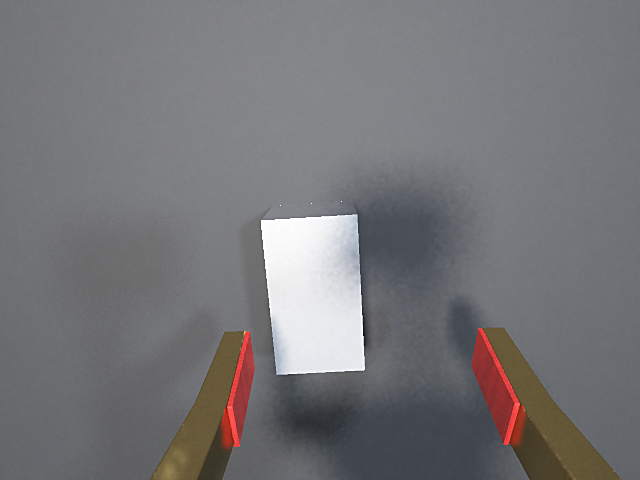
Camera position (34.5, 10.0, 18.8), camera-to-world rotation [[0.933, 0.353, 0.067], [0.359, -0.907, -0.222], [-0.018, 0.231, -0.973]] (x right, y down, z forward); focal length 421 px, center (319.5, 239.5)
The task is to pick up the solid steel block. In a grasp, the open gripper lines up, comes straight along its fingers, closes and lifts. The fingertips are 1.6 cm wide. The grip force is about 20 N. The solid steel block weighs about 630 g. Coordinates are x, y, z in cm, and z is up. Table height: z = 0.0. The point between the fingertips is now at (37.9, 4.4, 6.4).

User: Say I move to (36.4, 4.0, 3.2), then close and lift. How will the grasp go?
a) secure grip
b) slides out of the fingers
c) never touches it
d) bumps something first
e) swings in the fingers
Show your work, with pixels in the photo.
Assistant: Open fingertips: (227, 305) and (407, 302)
Their height above the table: 3.2 cm
Way in: clear.
The fingers overlap it by 0.6 cm from their tips.
Width at the pads: 3.5 cm
Once gripped, the pads press on it head-on.
Weight: about 630 g
Center of mass: (316, 282)
The pads can hold that.
Answer: a

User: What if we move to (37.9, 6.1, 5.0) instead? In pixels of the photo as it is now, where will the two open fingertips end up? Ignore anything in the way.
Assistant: (275, 289) and (482, 285)

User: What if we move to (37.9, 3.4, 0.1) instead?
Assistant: (269, 302) and (419, 300)

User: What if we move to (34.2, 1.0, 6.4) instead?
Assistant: (114, 398) and (326, 396)

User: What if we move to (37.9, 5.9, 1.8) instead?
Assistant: (283, 266) and (452, 263)
